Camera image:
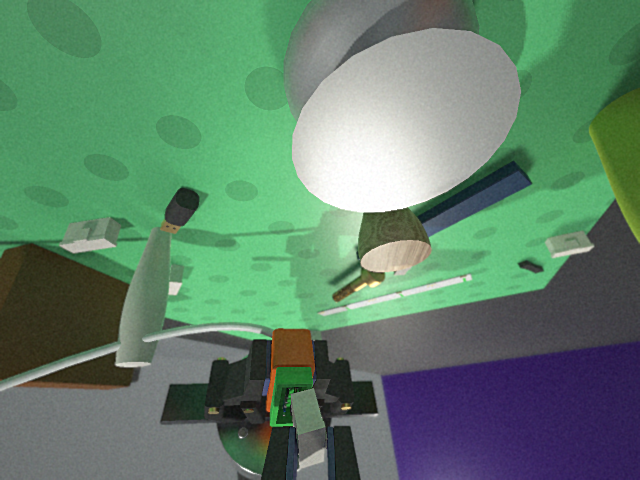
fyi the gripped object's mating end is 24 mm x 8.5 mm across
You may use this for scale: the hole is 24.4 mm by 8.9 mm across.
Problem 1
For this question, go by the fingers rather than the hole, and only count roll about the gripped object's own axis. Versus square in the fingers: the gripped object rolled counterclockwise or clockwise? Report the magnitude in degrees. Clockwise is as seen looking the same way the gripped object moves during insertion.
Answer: clockwise, 1°

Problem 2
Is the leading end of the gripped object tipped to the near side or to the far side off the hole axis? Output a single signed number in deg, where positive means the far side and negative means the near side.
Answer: -1

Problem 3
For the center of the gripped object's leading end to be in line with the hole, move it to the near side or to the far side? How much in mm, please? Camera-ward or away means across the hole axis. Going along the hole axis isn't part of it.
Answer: near side, 0.6 mm

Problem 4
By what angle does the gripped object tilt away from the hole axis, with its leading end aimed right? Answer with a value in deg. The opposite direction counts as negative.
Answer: -8

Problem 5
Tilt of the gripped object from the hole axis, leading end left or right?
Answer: left

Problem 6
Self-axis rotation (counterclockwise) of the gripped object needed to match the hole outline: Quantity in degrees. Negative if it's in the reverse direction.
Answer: -10

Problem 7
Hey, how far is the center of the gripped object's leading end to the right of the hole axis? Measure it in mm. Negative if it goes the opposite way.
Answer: 4.6

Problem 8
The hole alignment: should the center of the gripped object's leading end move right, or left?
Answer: left
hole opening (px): (290, 406)
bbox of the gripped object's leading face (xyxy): [290, 387, 313, 427]
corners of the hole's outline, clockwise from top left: (282, 387), (306, 386), (297, 423), (275, 424)
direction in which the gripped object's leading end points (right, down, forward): [-0.27, -0.52, 0.81]

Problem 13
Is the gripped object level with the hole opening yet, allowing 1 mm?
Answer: yes
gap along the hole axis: 0.9 mm
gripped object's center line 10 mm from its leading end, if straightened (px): (305, 436)
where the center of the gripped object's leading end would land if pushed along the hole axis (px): (302, 405)
